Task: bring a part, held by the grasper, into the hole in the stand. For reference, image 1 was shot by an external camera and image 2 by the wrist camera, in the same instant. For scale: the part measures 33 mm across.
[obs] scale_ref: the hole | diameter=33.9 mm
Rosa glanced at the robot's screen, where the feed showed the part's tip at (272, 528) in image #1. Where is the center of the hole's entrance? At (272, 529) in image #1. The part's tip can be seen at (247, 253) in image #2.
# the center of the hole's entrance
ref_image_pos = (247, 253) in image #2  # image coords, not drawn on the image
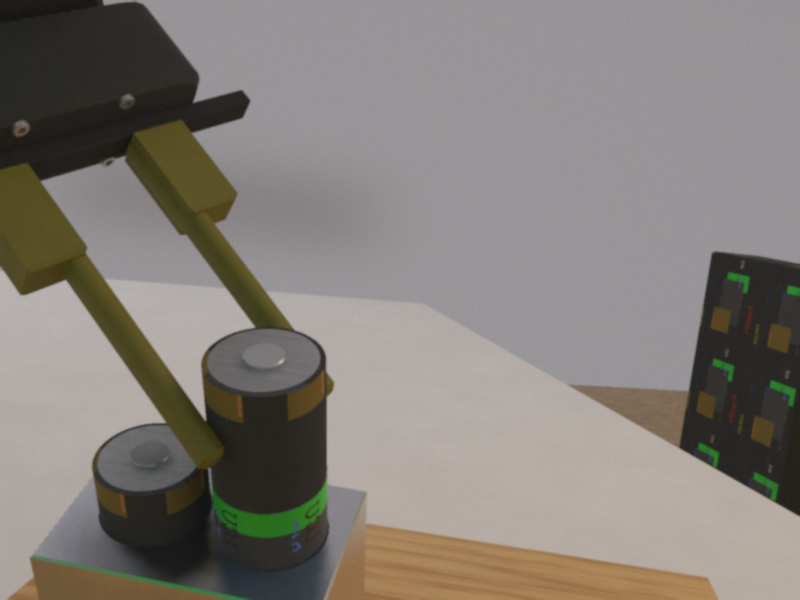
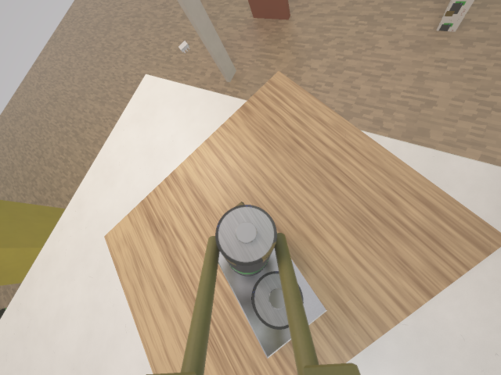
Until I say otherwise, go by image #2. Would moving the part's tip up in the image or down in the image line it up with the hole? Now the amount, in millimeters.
0 mm
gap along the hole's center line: 0 mm
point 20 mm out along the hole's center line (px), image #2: (247, 248)
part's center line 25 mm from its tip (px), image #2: (247, 246)
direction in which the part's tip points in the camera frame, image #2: [0.00, 0.47, 0.88]
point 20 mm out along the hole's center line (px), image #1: (270, 477)
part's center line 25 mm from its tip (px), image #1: (269, 463)
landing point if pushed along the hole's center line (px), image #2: (247, 253)
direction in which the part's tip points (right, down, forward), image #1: [-0.03, 0.86, 0.51]
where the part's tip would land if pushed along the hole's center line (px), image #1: (272, 529)
